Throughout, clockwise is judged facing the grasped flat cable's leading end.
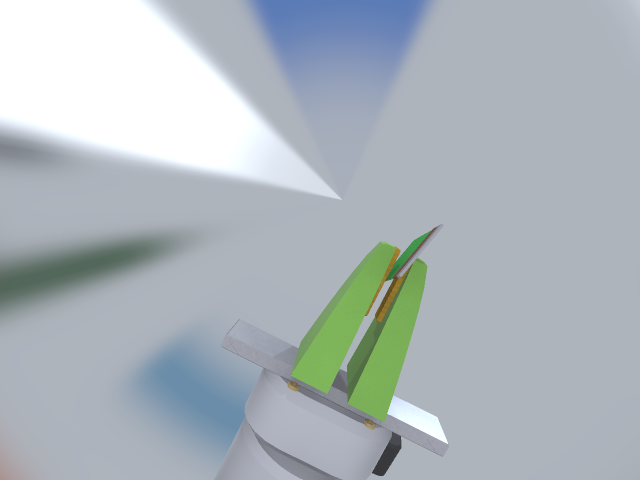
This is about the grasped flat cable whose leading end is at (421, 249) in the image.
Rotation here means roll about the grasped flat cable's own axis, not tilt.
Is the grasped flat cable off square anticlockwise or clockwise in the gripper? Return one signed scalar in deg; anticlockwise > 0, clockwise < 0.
-15
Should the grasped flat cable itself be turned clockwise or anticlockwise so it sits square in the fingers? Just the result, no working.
anticlockwise
